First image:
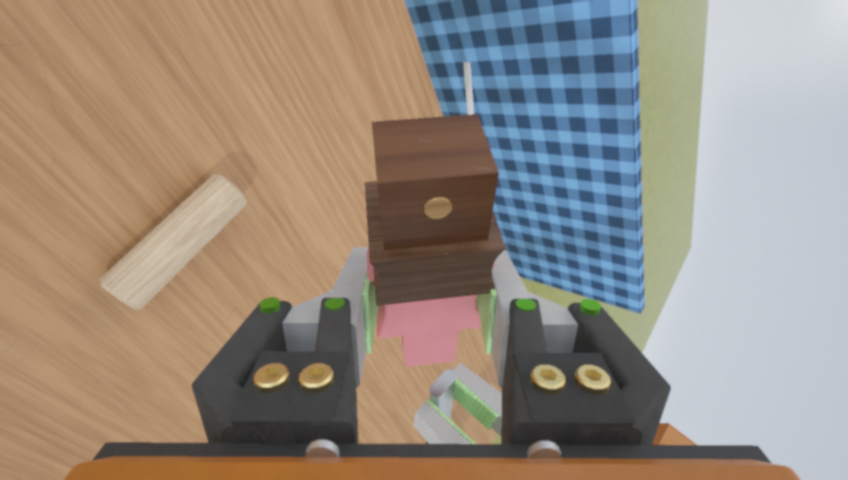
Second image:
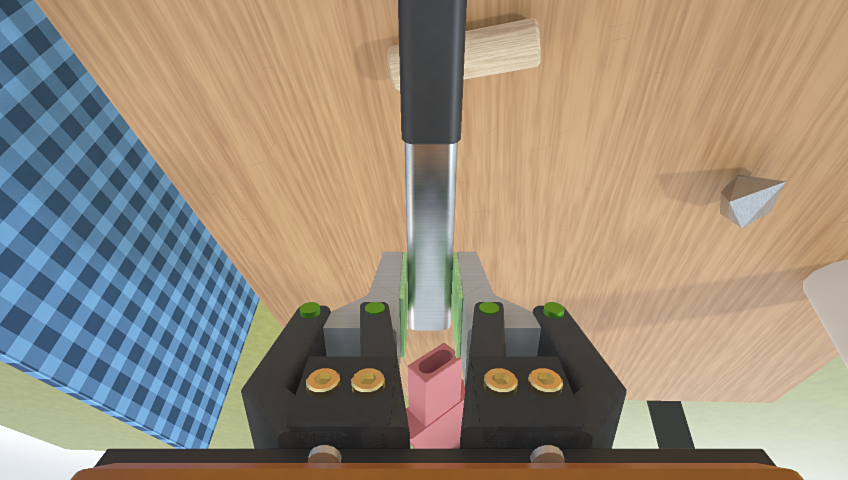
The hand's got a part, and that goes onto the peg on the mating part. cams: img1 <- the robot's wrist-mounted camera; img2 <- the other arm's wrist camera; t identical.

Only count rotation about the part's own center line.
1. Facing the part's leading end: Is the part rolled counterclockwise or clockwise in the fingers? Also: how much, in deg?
clockwise, 8°

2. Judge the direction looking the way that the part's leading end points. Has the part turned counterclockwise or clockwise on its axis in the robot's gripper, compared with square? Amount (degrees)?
counterclockwise, 8°

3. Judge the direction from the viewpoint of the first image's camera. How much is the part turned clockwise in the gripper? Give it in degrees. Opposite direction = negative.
-8

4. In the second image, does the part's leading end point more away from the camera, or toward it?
toward
